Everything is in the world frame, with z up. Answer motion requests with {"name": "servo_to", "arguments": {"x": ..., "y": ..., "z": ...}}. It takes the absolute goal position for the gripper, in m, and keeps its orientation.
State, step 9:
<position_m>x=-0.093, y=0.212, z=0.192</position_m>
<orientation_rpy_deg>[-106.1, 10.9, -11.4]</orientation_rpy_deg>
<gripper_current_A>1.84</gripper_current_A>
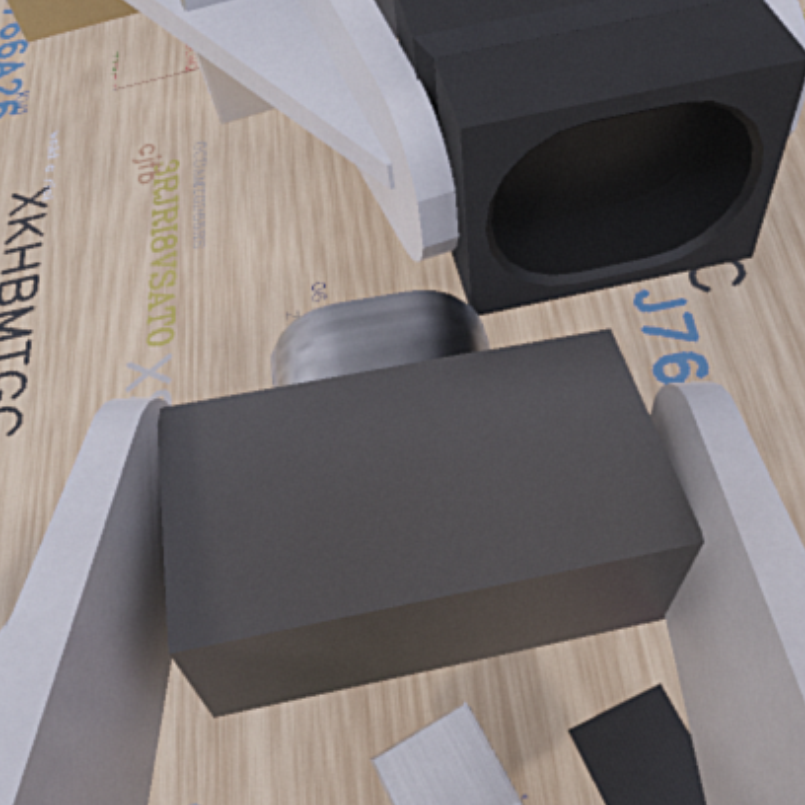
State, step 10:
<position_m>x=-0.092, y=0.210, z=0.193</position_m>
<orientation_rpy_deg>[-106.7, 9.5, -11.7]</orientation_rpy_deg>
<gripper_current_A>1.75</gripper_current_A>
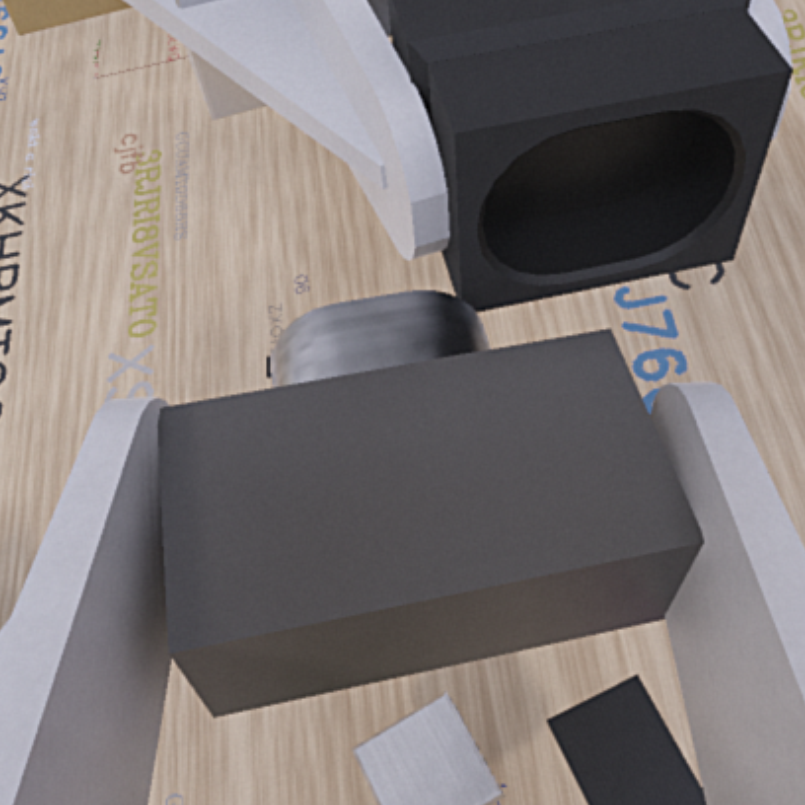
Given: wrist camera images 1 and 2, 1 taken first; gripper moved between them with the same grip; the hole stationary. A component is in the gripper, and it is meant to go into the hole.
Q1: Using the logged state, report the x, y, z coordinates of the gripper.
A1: x=-0.092, y=0.210, z=0.193

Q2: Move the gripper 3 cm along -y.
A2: {"name": "servo_to", "arguments": {"x": -0.092, "y": 0.180, "z": 0.193}}

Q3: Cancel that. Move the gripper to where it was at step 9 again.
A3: {"name": "servo_to", "arguments": {"x": -0.093, "y": 0.212, "z": 0.192}}
